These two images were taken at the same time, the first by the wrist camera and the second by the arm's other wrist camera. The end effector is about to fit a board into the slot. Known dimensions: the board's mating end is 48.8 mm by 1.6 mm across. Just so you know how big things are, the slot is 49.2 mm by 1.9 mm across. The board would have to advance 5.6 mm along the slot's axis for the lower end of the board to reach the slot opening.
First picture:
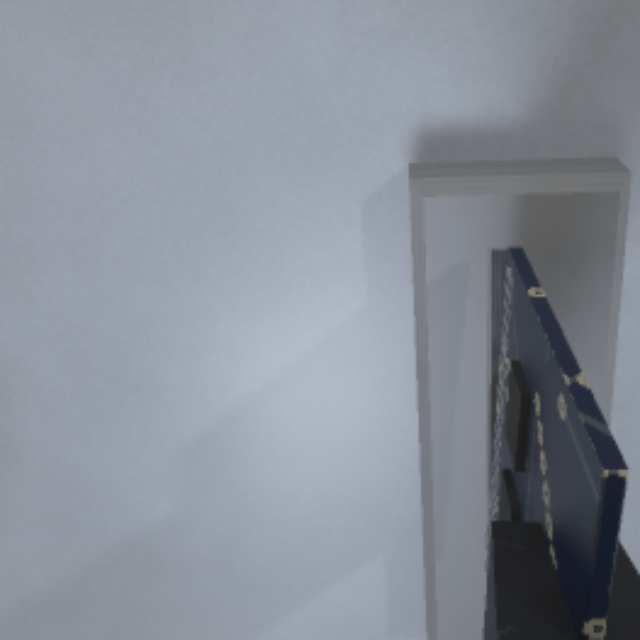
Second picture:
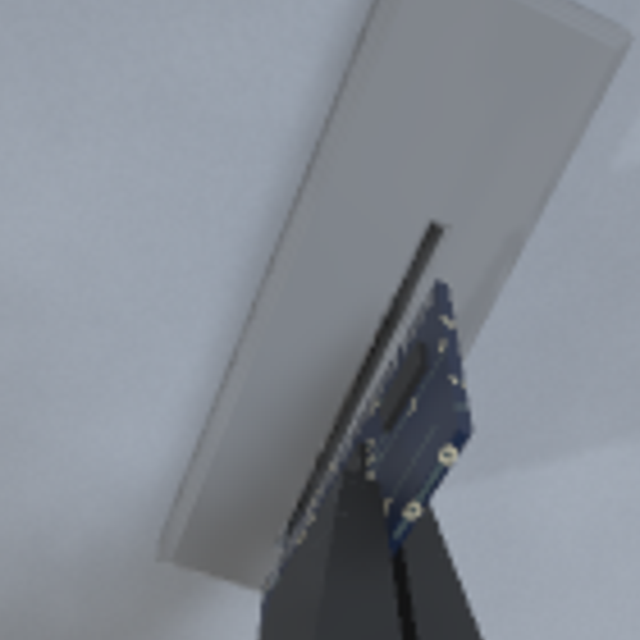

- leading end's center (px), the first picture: x=501, y=421
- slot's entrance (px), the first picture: x=498, y=412
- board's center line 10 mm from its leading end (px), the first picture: x=517, y=483
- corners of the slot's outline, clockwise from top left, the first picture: x=492, y=253, x=508, y=253, x=503, y=545, x=490, y=544
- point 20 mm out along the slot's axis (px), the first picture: x=522, y=544
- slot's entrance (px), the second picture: x=353, y=403
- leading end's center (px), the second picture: x=347, y=448
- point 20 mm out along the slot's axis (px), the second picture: x=362, y=486
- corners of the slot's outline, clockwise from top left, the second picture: x=429, y=225, x=444, y=231, x=290, y=551, x=277, y=547
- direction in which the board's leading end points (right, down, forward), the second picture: [0.00, -0.61, 0.79]
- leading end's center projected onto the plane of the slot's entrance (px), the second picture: x=345, y=426
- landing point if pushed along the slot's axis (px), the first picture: x=496, y=392
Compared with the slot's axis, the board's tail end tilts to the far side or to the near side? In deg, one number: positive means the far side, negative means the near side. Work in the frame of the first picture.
-1
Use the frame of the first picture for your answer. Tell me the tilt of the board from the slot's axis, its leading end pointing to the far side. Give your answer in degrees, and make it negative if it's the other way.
1
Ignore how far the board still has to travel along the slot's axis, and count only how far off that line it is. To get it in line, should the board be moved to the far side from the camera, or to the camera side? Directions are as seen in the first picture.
To the far side from the camera, 3.5 mm.
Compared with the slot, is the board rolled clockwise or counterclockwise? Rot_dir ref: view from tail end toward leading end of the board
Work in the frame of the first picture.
clockwise
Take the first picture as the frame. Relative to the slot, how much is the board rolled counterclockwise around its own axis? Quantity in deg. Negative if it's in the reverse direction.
-3
